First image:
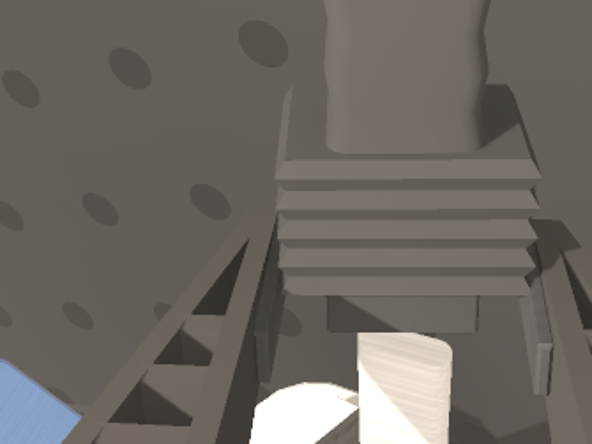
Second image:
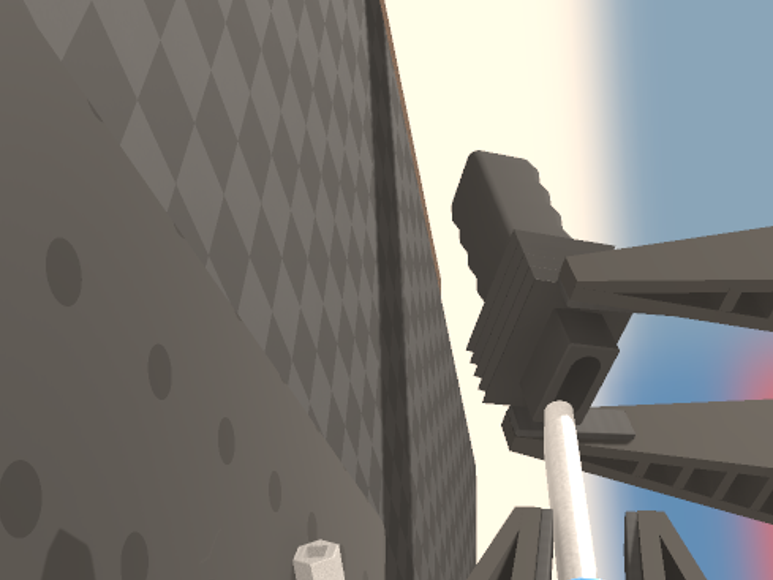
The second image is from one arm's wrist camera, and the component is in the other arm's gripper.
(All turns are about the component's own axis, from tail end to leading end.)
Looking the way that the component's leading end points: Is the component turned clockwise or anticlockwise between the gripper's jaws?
anticlockwise
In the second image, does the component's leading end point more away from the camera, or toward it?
toward
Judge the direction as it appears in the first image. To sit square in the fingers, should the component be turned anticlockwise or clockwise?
clockwise
